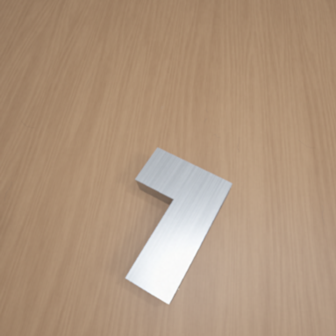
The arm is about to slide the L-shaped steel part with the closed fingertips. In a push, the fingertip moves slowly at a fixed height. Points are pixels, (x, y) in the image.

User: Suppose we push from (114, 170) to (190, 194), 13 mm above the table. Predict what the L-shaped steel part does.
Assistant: It slides, and turns clockwise by about 30° (seen from above).

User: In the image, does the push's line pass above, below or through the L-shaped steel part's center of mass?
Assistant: Above it

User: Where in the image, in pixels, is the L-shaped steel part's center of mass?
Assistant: (178, 215)

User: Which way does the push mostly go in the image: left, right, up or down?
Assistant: right
